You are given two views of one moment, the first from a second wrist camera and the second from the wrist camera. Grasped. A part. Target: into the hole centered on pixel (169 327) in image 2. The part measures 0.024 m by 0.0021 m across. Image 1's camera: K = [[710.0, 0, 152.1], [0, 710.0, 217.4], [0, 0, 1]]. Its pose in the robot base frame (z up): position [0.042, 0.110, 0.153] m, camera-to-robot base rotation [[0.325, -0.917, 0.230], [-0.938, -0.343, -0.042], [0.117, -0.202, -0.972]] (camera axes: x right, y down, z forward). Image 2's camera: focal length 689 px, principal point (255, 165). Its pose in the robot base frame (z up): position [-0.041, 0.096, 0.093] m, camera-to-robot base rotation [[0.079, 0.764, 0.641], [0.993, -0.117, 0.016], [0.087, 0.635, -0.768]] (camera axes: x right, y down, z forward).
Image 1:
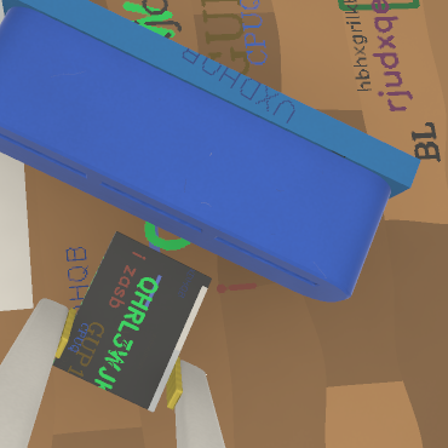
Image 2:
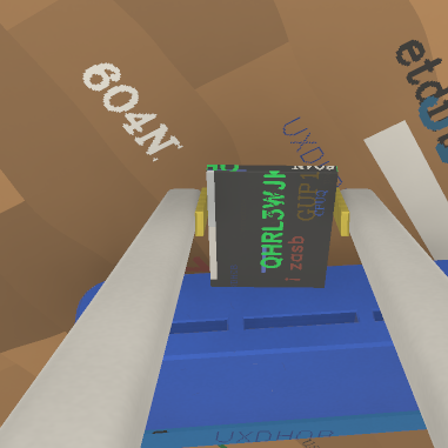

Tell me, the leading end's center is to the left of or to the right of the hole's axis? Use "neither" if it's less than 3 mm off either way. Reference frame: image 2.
right
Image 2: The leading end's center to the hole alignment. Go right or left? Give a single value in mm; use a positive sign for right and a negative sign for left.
-21.1
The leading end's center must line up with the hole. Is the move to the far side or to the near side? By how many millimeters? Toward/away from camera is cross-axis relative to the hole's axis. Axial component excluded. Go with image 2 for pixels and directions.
near side, 4.2 mm
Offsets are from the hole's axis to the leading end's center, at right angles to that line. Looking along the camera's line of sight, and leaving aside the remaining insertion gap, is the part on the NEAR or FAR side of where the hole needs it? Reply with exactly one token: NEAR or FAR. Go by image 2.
FAR
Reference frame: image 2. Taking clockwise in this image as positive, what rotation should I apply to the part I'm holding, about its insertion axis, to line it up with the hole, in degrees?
-5°
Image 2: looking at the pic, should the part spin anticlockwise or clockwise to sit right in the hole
anticlockwise
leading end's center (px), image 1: (163, 255)
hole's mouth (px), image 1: (266, 261)
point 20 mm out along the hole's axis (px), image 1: (231, 344)
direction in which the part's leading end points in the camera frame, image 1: [0.41, -0.88, 0.23]
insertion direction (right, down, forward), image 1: [0.41, -0.88, 0.23]
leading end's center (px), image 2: (267, 284)
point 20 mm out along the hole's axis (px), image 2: (162, 263)
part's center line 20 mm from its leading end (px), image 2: (270, 215)
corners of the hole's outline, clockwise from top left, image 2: (111, 325), (226, 318), (227, 329), (110, 336)
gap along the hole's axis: 7.8 mm
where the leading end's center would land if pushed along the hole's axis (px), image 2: (266, 307)
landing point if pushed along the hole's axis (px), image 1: (178, 224)
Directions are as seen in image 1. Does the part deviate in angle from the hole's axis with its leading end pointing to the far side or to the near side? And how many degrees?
0 degrees
